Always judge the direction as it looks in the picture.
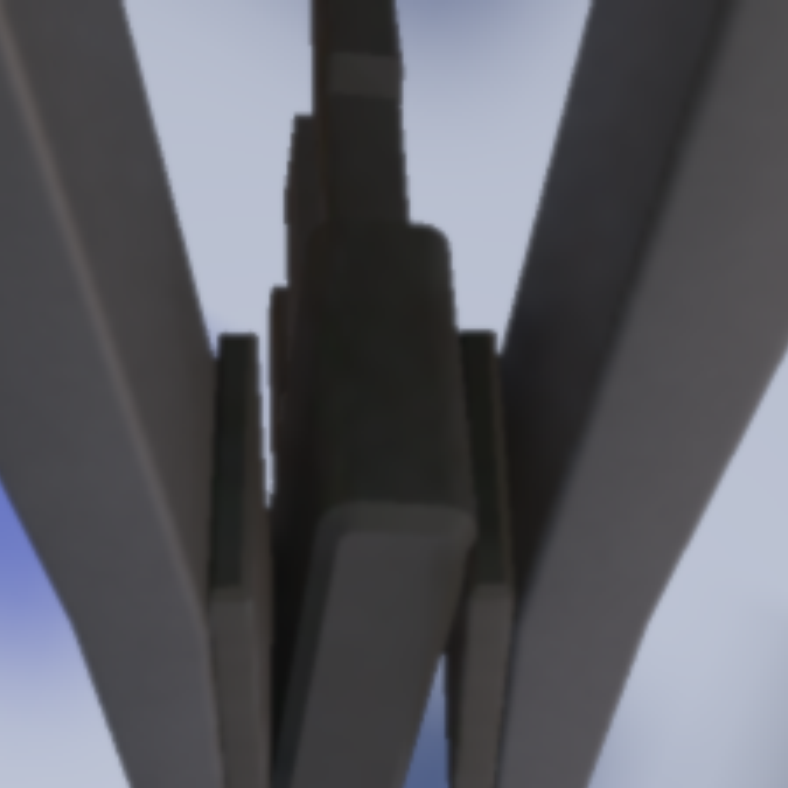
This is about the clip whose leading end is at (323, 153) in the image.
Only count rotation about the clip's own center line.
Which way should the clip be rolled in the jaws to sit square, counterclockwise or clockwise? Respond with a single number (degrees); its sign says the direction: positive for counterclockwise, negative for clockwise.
+8
